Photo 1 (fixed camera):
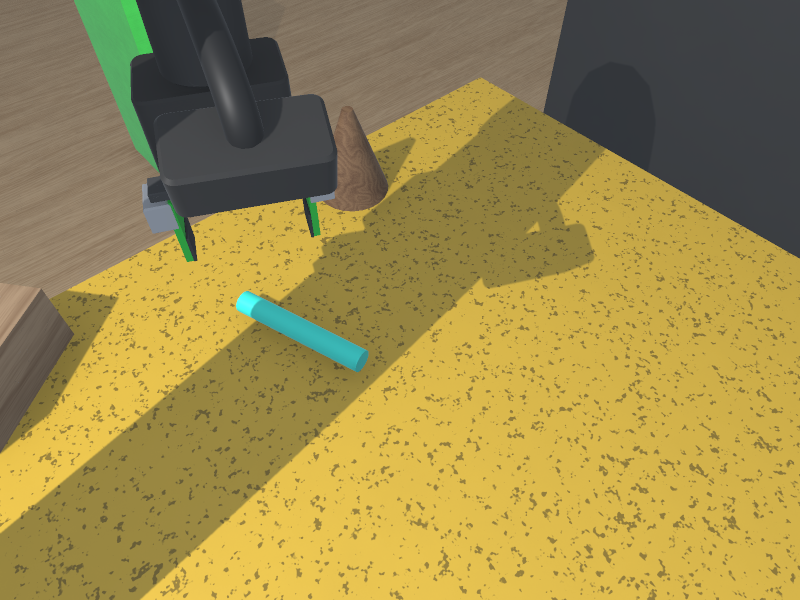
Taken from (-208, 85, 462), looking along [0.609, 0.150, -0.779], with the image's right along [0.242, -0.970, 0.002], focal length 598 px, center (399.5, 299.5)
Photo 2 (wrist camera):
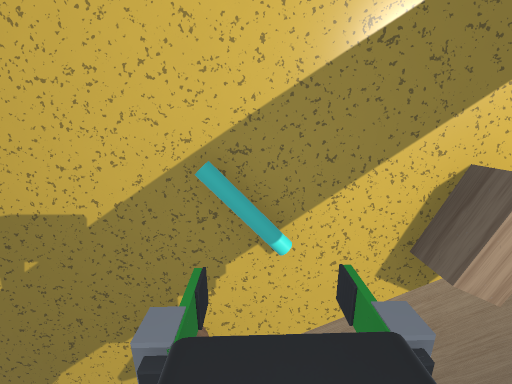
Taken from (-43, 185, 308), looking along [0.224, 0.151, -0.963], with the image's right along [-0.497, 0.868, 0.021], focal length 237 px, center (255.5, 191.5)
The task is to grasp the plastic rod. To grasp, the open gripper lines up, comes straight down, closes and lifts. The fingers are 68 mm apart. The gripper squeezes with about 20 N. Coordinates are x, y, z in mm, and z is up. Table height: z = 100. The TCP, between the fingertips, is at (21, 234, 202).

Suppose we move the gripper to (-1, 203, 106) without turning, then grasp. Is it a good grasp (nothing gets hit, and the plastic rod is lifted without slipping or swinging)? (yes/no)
no
